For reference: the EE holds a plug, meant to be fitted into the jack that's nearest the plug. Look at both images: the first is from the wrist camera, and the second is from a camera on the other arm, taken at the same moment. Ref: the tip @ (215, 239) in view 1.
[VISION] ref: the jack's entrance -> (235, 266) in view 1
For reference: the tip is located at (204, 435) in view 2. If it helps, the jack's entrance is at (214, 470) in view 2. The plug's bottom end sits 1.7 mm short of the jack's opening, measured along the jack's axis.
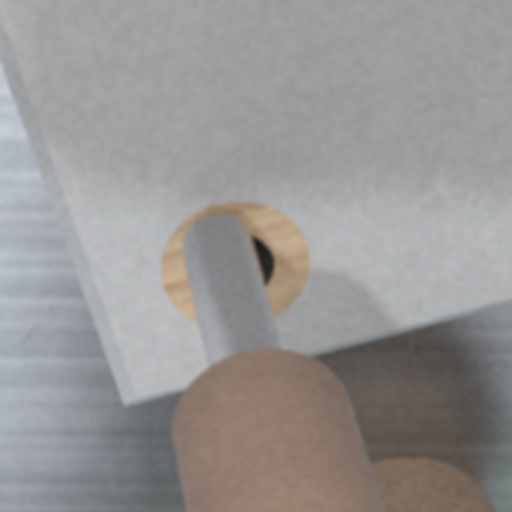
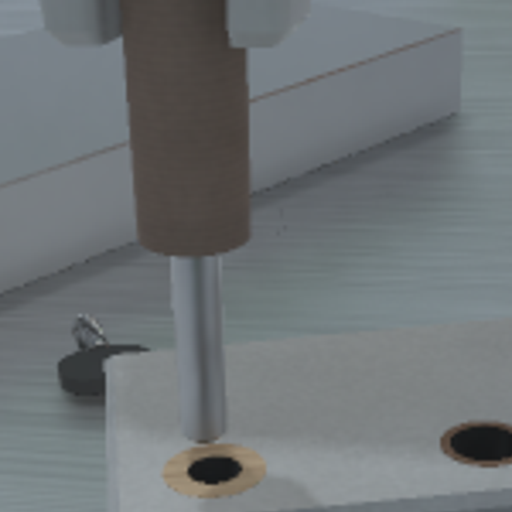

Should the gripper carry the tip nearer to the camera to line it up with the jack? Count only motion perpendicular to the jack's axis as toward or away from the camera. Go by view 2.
Yes
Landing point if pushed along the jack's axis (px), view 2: (205, 451)
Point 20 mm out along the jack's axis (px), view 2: (196, 244)
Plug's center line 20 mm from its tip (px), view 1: (267, 447)
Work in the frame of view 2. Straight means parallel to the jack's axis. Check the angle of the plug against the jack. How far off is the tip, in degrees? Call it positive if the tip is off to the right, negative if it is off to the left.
-2°
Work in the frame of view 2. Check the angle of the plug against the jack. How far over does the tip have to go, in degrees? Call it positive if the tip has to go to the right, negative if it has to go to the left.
+2°
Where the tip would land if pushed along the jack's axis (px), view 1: (212, 224)
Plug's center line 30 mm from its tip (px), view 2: (186, 77)
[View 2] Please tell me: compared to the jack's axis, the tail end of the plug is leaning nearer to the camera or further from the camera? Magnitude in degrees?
Nearer, 1 deg
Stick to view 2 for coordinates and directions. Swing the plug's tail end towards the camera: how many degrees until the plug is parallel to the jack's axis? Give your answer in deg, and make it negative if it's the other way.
-1
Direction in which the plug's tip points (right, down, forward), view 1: [-0.03, -0.52, 0.85]
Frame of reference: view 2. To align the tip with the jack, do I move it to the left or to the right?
Right
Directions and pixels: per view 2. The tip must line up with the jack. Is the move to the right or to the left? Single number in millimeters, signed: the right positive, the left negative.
+0.6
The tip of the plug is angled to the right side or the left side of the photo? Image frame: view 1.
It is angled to the left side.
